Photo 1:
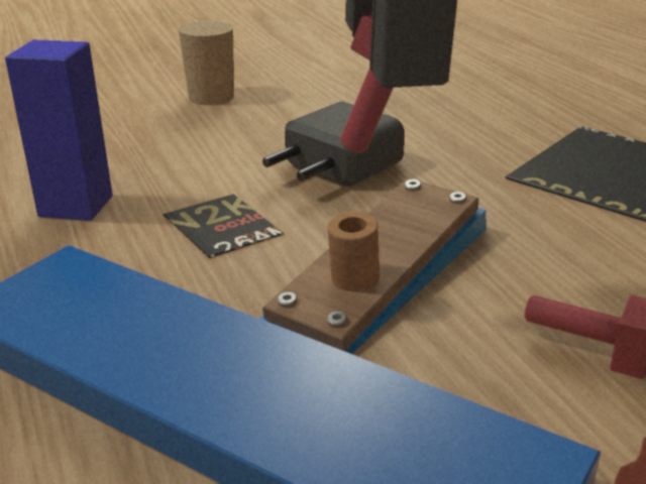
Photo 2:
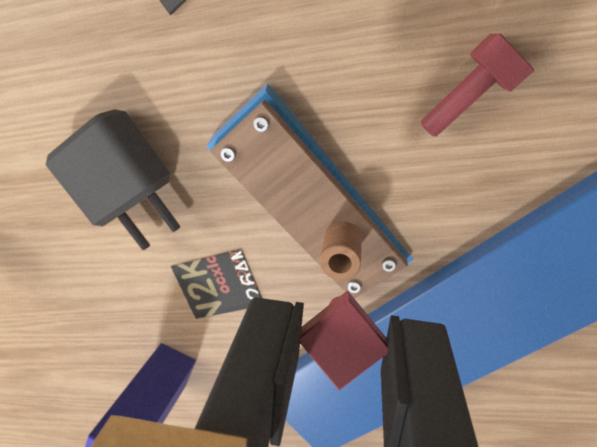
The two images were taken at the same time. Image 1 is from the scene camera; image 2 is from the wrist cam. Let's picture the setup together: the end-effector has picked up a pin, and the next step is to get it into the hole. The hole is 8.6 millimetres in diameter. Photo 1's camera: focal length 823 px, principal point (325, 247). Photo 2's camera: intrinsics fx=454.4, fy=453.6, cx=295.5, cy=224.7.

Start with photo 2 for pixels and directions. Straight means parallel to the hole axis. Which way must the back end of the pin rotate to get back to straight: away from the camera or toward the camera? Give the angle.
Away from the camera, 24°

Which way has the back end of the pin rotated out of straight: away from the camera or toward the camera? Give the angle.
Toward the camera, 24°

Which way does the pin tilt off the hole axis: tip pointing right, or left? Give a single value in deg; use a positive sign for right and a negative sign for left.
-2

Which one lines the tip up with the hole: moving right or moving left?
left

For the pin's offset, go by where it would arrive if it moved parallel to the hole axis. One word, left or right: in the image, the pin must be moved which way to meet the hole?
left

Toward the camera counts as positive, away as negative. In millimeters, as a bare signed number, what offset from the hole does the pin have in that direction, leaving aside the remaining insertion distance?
0.8

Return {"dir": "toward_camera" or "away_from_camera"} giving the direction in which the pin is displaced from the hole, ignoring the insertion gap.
{"dir": "toward_camera"}

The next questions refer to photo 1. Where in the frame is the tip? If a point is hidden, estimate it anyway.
(352, 146)

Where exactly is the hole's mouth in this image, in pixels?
(352, 224)

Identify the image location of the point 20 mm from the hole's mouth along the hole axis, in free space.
(349, 166)

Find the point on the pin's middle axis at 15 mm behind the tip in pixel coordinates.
(372, 99)

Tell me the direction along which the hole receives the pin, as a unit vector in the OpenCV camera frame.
[0.07, 0.82, 0.57]

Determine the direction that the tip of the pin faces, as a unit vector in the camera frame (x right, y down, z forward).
[-0.35, 0.79, 0.51]

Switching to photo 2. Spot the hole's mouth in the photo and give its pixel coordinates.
(340, 263)

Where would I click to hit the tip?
(341, 308)

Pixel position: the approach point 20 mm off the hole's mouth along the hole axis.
(336, 295)

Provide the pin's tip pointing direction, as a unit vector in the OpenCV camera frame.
[0.08, -0.06, 0.99]

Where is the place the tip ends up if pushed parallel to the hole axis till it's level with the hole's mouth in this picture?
(345, 262)

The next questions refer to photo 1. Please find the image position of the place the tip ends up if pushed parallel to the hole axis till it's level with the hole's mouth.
(356, 227)

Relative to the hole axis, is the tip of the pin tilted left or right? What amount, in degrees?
left, 24°

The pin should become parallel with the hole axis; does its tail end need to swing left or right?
left

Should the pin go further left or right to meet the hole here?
left
